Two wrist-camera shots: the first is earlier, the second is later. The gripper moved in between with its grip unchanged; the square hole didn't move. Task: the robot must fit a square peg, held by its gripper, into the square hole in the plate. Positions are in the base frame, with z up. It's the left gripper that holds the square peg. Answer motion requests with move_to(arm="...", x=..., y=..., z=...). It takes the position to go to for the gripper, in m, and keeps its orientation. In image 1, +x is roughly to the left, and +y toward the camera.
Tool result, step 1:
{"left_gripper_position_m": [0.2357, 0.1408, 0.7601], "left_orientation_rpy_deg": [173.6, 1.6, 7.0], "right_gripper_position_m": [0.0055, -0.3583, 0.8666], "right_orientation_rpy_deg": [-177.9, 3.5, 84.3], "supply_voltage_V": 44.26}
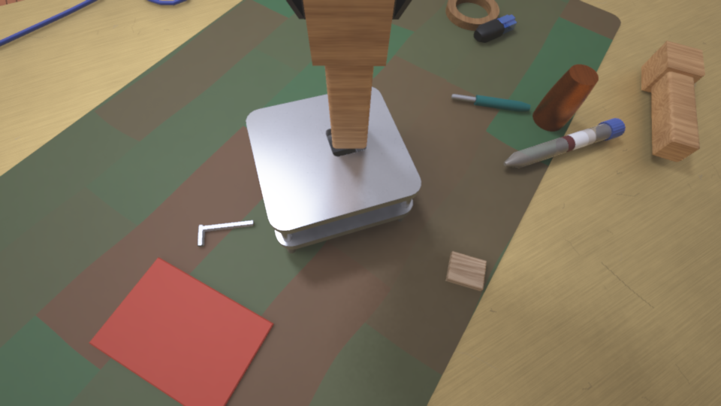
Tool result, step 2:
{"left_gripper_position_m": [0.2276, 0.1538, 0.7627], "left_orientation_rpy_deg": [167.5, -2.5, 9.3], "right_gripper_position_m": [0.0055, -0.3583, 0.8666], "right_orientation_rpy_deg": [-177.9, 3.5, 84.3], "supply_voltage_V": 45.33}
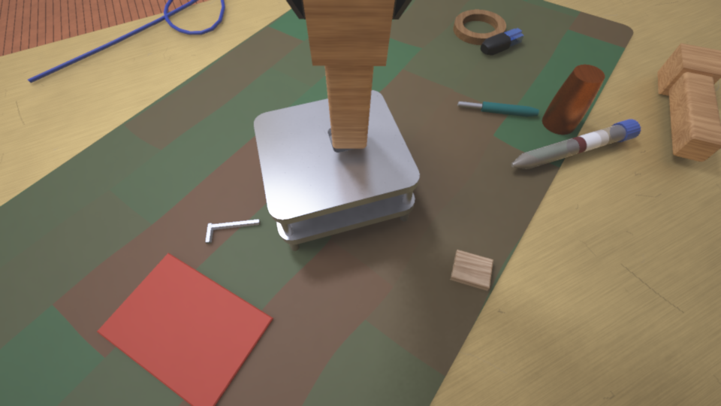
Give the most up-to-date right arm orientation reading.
[-177.9, 3.5, 84.3]

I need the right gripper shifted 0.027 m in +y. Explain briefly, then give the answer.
Now at [0.0055, -0.3583, 0.8666]
Move by [0.0000, 0.0270, 0.0000]
x: 0.0055 + 0.0000 = 0.0055
y: -0.3583 + 0.0270 = -0.3313
z: 0.8666 + 0.0000 = 0.8666
Answer: move_to(arm="right", x=0.0055, y=-0.3313, z=0.8666)

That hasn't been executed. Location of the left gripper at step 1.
[0.2357, 0.1408, 0.7601]
